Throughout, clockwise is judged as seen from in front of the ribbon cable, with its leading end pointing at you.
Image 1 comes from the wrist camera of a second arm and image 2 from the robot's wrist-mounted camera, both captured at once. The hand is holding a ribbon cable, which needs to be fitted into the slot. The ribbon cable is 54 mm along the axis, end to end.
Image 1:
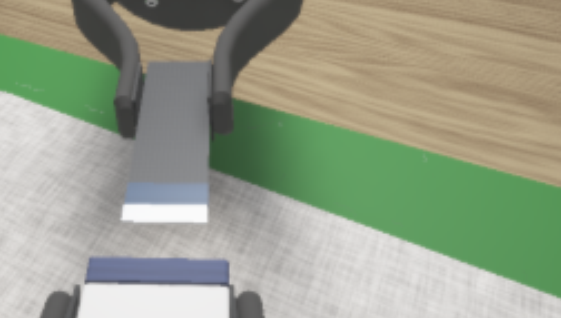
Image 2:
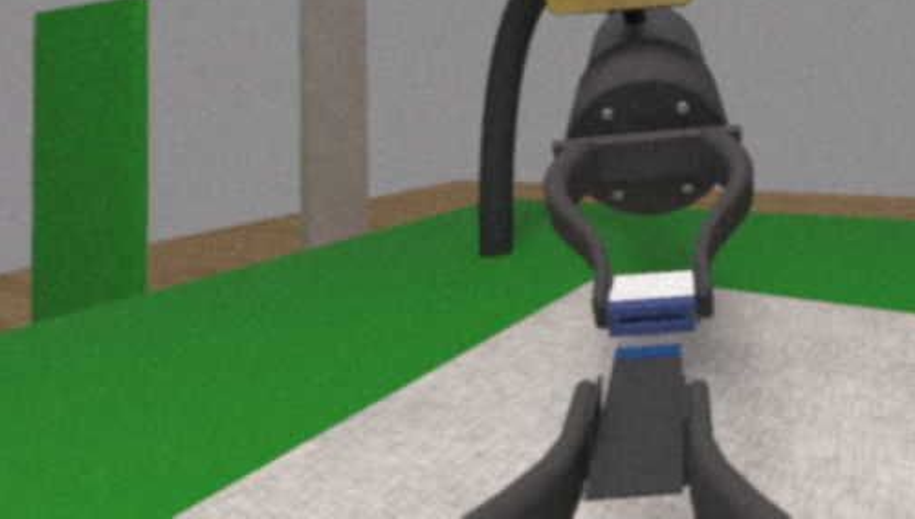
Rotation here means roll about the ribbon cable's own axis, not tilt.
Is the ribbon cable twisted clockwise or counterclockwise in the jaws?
clockwise
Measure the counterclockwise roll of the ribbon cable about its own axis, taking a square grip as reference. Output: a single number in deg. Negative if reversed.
-4.1
